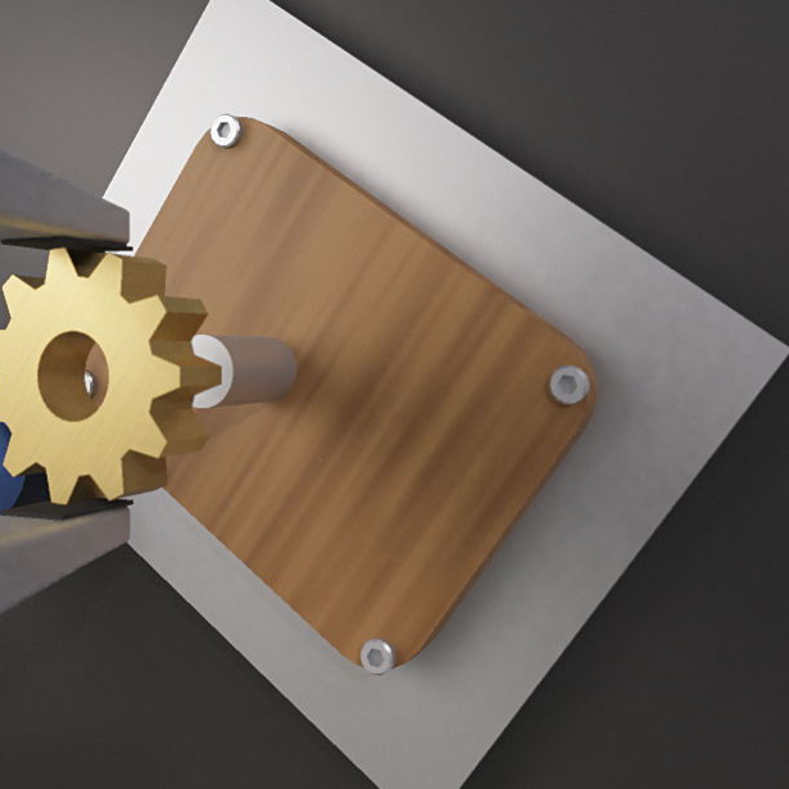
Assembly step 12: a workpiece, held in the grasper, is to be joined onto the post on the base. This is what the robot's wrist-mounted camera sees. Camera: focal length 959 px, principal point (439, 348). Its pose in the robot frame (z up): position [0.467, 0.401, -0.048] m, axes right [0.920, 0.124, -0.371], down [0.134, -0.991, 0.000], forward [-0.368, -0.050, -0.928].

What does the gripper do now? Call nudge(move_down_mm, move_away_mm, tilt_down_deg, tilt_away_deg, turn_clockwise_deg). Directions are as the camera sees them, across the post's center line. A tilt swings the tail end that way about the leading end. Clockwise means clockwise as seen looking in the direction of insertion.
nudge(0.0, 0.0, 0, 0, 0)

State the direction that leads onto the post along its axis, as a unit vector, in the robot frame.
[0.00, 0.00, -1.00]

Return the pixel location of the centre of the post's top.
(201, 371)

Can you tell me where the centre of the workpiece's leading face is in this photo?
(119, 374)

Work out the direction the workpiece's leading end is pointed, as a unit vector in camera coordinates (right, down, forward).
[0.37, 0.00, 0.93]

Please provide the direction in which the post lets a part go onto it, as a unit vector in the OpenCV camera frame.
[0.37, 0.00, 0.93]

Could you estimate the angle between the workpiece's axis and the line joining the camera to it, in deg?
40°

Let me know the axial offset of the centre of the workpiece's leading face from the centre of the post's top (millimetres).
21.2 mm

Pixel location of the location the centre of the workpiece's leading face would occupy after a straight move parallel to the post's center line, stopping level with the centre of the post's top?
(201, 371)
